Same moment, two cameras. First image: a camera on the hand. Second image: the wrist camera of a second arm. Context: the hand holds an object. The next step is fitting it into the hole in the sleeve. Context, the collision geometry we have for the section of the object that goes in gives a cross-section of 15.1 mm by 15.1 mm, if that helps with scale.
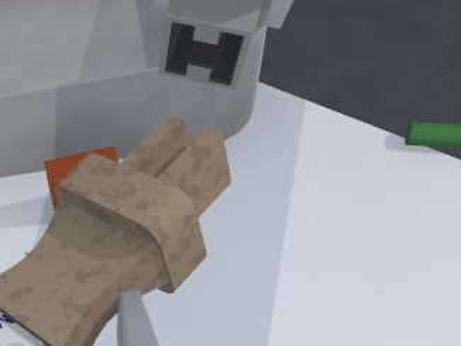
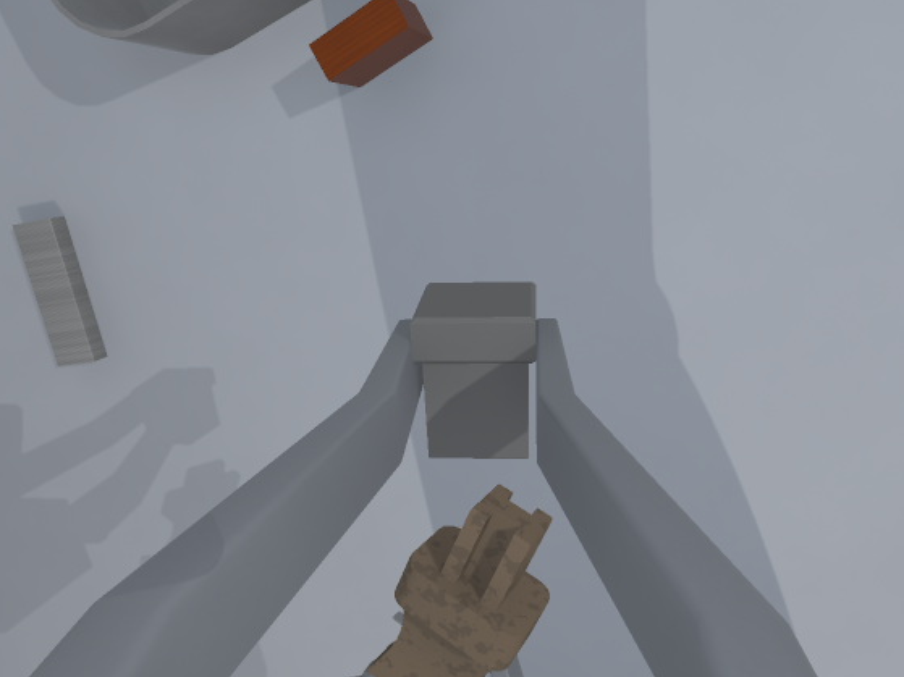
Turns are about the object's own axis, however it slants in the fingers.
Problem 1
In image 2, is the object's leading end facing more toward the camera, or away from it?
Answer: Toward

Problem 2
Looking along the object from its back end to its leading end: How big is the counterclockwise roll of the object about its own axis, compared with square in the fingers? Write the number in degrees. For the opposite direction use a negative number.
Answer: 24

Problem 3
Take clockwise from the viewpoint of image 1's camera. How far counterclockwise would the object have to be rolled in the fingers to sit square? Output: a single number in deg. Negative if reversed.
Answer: -24
